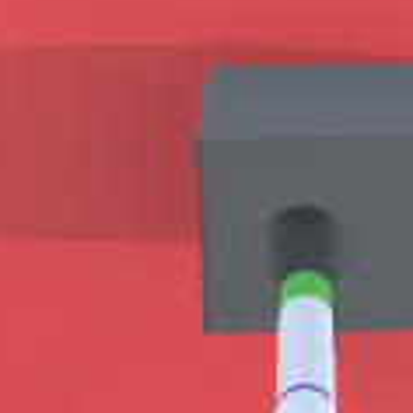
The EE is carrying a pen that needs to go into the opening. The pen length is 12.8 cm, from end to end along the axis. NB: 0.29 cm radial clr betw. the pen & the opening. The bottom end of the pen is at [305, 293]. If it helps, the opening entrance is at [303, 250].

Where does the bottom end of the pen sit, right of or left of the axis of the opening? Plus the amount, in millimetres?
Right, 0.3 mm
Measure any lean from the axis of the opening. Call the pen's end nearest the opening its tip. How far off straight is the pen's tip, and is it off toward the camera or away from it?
3.4°, away from the camera
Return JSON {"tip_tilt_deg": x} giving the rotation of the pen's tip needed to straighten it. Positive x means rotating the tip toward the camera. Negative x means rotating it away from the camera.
{"tip_tilt_deg": 3.4}
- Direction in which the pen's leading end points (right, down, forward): [-0.02, -0.39, 0.92]
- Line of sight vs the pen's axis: 16.5°
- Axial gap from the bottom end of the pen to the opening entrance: 18.4 mm
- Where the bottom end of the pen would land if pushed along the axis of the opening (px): [305, 250]
